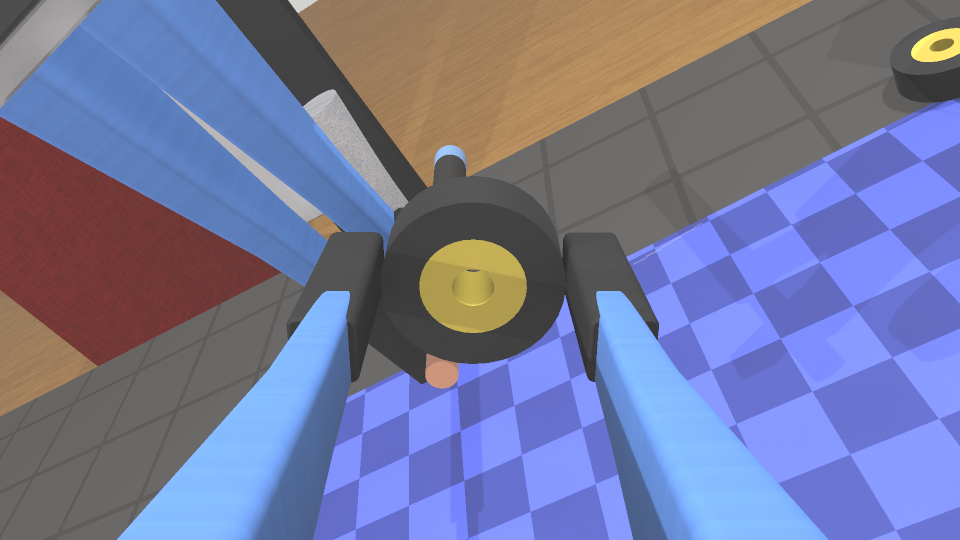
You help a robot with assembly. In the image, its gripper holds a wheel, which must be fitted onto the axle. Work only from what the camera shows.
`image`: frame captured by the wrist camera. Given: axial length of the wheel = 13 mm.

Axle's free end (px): [441, 375]
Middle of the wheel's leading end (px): [473, 254]
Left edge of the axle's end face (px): [425, 374]
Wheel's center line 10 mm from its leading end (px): [473, 279]
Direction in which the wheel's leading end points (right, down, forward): [0.00, -0.48, 0.88]
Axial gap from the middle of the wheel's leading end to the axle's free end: 0.5 mm
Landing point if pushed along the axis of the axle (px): [473, 253]

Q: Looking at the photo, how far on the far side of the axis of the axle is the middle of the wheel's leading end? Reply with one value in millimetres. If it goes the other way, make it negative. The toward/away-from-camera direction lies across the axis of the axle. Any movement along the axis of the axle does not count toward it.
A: -29.5

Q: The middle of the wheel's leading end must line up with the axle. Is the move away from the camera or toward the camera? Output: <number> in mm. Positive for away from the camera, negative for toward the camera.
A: 29.5

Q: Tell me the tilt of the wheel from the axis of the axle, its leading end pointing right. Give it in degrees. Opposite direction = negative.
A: 1

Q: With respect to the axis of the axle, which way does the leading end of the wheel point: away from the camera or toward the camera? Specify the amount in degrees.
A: 1 degree away
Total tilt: 1 degree
